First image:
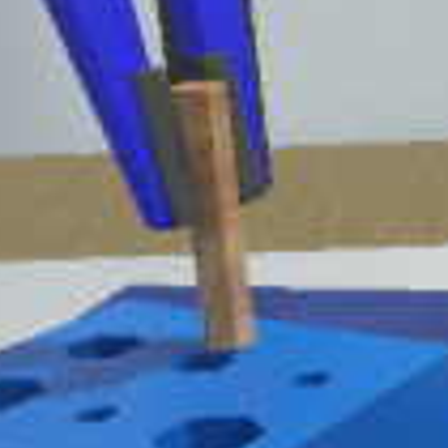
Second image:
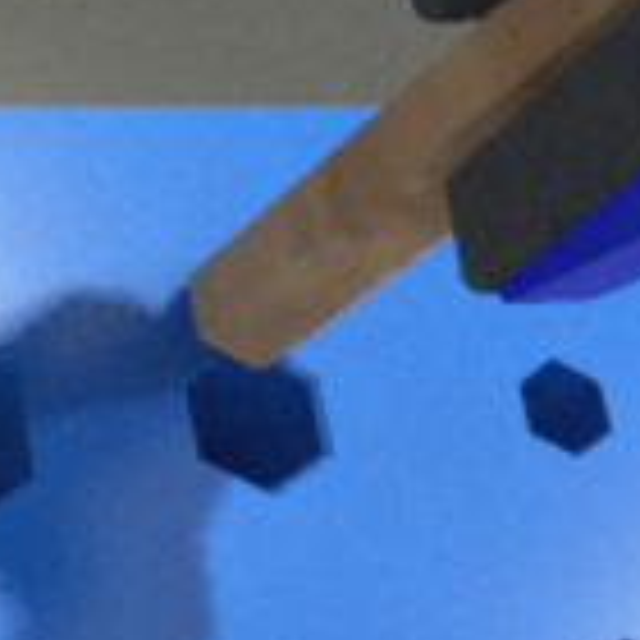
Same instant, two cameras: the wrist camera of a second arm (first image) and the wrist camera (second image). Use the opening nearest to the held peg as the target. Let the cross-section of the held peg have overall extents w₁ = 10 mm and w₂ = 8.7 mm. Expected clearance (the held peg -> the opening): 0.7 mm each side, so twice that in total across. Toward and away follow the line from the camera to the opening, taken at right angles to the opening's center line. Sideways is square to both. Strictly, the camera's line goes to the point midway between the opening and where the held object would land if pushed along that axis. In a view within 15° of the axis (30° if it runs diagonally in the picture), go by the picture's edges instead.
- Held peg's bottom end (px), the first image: [230, 342]
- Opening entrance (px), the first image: [203, 362]
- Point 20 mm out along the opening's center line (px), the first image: [190, 262]
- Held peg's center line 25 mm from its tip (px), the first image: [214, 220]
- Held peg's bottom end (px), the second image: [247, 307]
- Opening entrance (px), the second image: [258, 416]
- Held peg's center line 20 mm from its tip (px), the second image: [436, 158]
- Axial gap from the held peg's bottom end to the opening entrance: 1.3 mm
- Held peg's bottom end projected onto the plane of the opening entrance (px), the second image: [236, 315]
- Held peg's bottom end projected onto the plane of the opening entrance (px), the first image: [231, 349]
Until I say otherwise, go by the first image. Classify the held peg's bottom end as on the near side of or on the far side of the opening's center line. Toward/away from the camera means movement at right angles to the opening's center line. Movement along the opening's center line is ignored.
Far side
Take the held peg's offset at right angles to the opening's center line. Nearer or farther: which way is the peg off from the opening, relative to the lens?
Farther
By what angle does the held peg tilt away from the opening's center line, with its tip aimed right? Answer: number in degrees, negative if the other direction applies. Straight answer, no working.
0
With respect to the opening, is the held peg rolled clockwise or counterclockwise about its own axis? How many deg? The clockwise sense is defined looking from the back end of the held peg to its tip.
2 degrees clockwise
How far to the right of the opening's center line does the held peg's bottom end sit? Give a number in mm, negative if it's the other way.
5.5
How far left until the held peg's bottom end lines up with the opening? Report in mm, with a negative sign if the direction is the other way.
5.5
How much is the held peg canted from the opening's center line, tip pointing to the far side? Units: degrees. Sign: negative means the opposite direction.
0
